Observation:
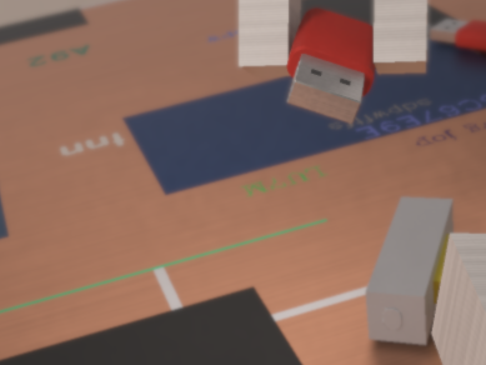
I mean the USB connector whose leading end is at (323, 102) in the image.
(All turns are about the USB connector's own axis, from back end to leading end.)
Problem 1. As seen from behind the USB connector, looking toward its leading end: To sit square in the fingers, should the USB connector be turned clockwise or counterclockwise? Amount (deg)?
clockwise, 21 deg
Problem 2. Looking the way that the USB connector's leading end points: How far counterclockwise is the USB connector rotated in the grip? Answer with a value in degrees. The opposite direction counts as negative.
21
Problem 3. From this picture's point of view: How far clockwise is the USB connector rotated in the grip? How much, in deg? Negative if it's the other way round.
21
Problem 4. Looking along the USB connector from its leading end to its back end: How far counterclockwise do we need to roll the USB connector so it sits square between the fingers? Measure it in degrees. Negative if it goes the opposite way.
21
